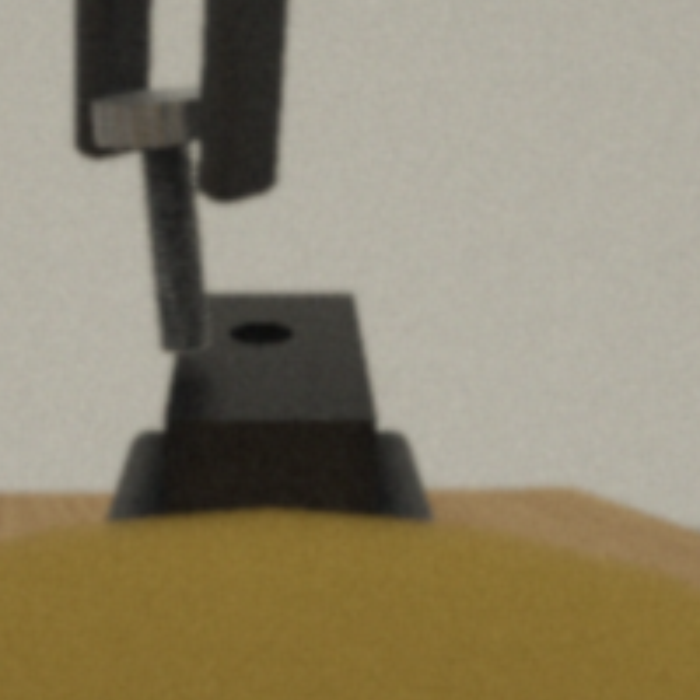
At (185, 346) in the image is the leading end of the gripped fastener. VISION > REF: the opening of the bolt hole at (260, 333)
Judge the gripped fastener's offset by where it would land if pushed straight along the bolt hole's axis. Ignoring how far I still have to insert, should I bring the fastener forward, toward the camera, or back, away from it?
I should bring it back.

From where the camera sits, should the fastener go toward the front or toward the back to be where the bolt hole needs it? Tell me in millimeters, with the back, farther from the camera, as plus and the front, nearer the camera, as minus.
+8.1 mm

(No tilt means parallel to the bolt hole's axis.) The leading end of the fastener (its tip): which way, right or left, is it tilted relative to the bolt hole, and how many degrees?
Right, 4°

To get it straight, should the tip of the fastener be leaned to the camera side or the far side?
Lean it 4° to the far side.
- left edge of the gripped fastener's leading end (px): (159, 348)
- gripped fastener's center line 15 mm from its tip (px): (172, 212)
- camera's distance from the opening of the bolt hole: 13.6 cm
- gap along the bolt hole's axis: 1.9 mm
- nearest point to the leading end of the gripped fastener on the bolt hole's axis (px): (260, 318)
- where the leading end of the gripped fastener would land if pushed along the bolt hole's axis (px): (185, 361)
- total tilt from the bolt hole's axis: 6 deg
